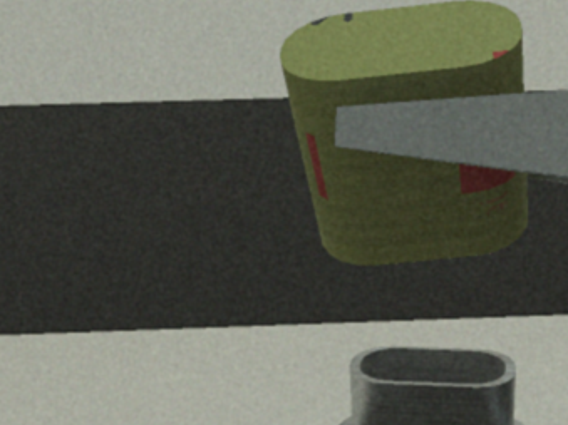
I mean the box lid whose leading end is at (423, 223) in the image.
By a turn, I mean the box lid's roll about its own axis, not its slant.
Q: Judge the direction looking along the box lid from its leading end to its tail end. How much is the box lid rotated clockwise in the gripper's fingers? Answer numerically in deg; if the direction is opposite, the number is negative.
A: 17
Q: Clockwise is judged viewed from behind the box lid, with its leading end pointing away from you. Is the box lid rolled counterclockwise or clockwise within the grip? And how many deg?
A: 17° counterclockwise
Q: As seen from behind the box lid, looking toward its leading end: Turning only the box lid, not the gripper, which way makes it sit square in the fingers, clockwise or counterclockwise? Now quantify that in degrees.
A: 17° clockwise
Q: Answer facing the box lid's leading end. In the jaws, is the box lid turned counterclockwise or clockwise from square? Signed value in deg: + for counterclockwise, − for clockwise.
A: -17
